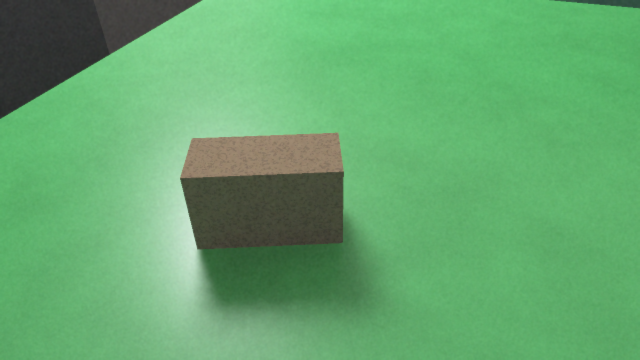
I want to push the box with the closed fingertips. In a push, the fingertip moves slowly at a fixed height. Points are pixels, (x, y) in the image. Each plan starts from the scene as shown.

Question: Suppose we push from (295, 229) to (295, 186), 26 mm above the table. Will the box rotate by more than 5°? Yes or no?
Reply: Yes

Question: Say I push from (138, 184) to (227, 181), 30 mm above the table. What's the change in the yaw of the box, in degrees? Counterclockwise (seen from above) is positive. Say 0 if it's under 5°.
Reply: 0

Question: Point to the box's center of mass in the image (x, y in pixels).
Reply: (267, 191)

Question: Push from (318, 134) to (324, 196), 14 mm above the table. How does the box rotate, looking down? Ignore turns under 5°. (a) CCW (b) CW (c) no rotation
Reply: b

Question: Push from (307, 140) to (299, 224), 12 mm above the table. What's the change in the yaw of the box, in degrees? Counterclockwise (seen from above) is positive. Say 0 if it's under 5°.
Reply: -55

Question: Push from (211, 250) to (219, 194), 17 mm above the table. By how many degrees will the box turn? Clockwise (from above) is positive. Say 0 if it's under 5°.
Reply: 41
